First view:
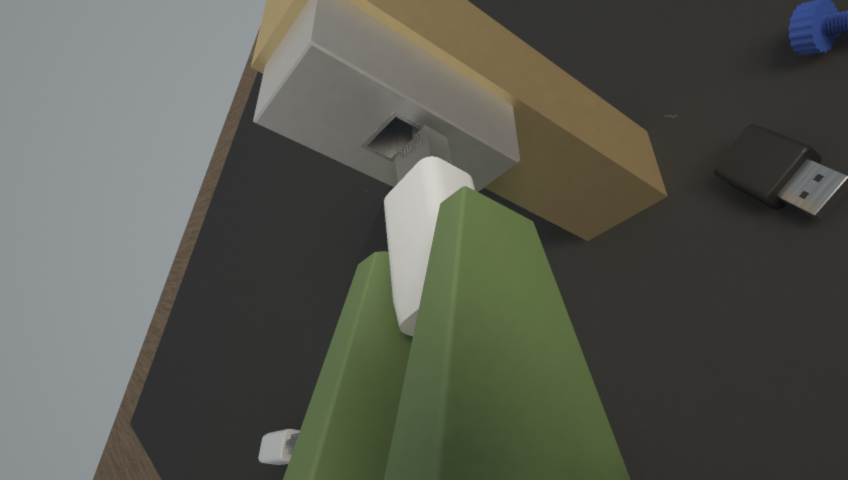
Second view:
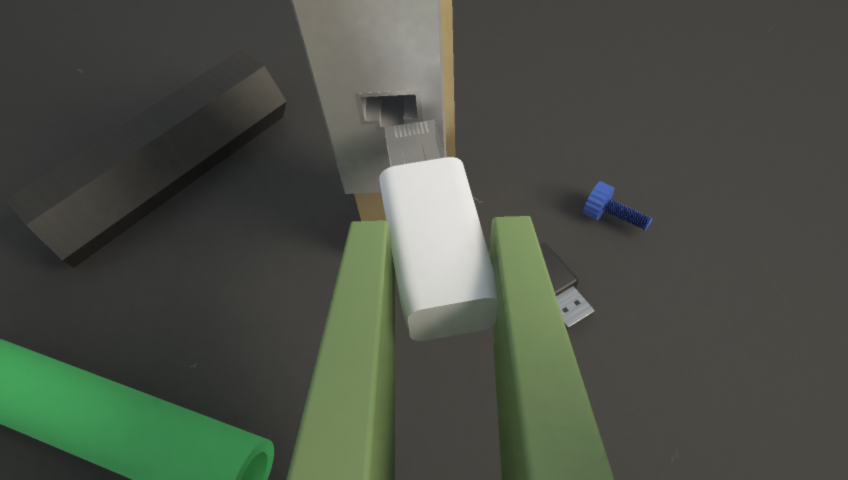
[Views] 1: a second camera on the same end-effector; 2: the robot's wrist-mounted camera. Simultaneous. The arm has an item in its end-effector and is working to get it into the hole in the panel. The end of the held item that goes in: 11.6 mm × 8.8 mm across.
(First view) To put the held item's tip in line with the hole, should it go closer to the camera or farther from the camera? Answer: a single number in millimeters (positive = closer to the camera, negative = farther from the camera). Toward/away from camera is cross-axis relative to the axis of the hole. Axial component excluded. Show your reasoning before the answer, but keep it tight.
The first view: tip at (420, 146), hole at (393, 138)
The second view: tip at (410, 133), hole at (389, 107)
Let g be the gap along the axis, d the offset away from the first view's camera, and s the offset to the right in the first view
s ≈ 6.5 mm
In the first view it looks 1.8 mm out along the axis: 0.72 g + 0.69 d - 0.02 s = 1.8
In the second view it looks 5.0 mm across the axis (right is positive): -0.72 d + 0.69 s = 5.0
Solving: g = 3.4 mm, d = -0.7 mm
Answer: -0.7
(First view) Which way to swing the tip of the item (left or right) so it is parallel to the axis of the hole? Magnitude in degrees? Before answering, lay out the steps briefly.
Tip at (420, 146)
20 mm back along its center line: (430, 206)
If it were straight, that would be at (421, 214)
The difference has a component of 8.9 px right
At about 4.63 px/mm, that's 8.9 / 4.63 = 1.9 mm
Its back end leans asin(1.9 / 20) = 5° that way, so its tip points left
Answer: right, 5°
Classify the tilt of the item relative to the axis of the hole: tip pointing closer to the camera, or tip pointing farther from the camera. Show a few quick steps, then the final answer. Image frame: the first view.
Tip at (420, 146)
20 mm back along its center line: (430, 206)
If it were straight, that would be at (421, 214)
The difference has a component of 7.6 px closer to the camera
At about 2.78 px/mm, that's 7.6 / 2.78 = 2.7 mm
Its back end leans asin(2.7 / 20) = 8° that way, so its tip points farther from the camera
Answer: farther
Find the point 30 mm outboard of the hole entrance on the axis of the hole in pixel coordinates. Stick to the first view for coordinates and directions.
(390, 241)
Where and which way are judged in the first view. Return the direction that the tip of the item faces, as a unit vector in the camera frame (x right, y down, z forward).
[-0.11, -0.74, 0.66]
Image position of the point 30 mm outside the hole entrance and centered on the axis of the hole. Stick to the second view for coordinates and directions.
(386, 214)
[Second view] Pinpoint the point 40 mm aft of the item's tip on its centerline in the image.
(444, 280)
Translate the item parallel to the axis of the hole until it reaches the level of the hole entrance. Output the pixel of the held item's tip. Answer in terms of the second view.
(410, 122)
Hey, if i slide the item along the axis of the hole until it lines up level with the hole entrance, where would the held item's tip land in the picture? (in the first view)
(420, 136)
